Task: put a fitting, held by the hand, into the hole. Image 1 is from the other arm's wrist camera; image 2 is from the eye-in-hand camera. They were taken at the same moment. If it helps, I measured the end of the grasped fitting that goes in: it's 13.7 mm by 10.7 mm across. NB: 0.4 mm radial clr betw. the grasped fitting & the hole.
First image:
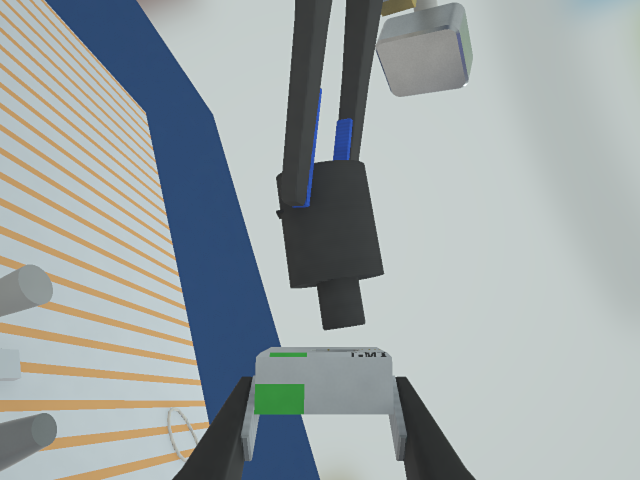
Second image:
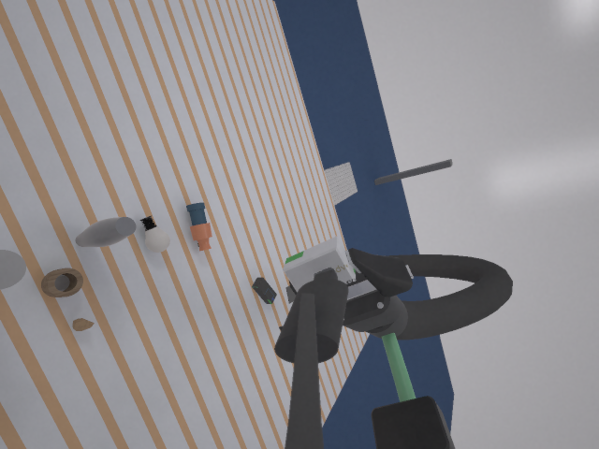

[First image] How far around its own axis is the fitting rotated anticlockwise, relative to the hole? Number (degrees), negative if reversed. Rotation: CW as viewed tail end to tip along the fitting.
-2

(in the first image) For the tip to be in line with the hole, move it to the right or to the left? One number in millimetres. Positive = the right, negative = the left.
-2.9

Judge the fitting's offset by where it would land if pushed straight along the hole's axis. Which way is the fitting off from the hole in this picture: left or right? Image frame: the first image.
right

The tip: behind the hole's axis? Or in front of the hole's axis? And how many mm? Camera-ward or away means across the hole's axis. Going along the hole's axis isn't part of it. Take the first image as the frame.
2.9 mm behind

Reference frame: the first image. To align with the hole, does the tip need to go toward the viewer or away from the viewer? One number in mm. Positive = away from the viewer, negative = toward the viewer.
-2.9

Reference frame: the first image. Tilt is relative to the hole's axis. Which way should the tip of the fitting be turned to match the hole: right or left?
Left

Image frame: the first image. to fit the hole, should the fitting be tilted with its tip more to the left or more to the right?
left

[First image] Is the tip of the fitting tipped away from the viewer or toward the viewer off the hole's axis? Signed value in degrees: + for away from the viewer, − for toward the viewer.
0

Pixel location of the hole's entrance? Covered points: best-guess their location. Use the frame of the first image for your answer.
(335, 350)

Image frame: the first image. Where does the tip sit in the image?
(344, 327)

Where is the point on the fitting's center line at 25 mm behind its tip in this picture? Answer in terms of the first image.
(332, 250)

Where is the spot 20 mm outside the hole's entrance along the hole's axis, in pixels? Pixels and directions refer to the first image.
(334, 284)

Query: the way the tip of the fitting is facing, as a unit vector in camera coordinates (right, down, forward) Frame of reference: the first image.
[0.15, 0.97, -0.21]

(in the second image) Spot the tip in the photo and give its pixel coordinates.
(326, 277)

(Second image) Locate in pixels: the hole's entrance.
(324, 276)

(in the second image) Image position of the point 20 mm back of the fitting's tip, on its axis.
(319, 299)

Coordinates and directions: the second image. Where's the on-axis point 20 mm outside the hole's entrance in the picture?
(323, 296)

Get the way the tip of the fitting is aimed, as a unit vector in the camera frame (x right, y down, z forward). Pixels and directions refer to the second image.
[0.26, -0.43, 0.86]

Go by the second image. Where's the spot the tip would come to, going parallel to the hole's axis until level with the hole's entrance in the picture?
(327, 271)

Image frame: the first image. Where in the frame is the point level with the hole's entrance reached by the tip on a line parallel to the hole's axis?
(344, 349)
